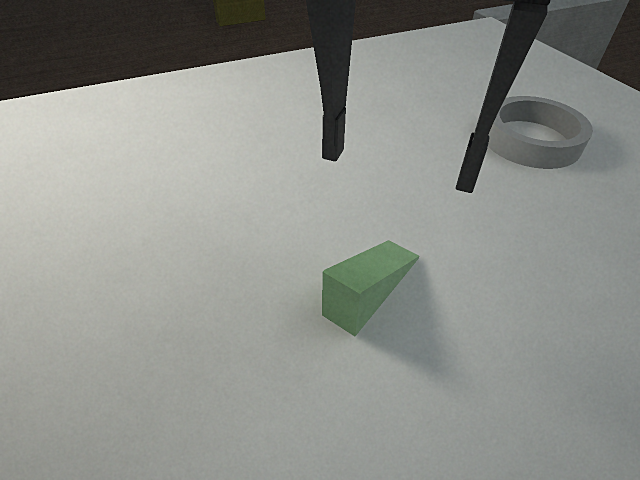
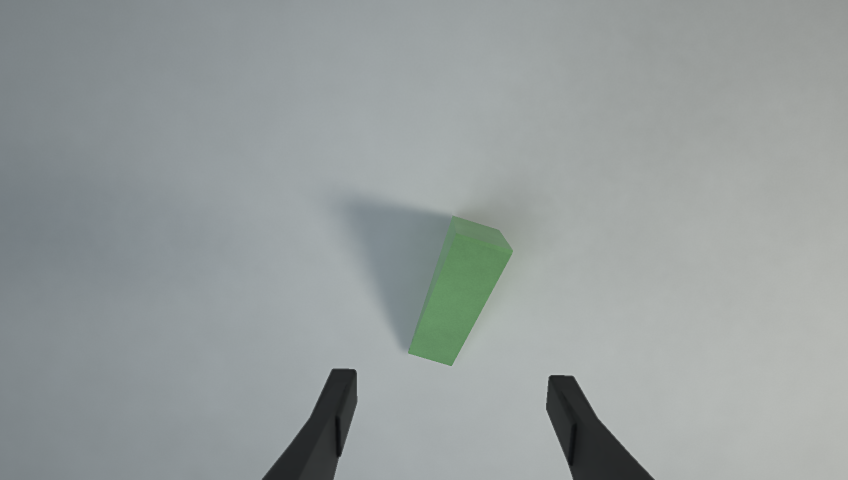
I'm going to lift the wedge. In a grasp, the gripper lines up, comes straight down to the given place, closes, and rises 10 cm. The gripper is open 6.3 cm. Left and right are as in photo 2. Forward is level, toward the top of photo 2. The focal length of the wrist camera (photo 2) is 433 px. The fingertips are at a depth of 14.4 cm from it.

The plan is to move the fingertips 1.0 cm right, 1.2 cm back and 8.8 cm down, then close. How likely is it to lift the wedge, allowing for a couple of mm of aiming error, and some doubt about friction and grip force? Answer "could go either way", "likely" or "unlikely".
could go either way
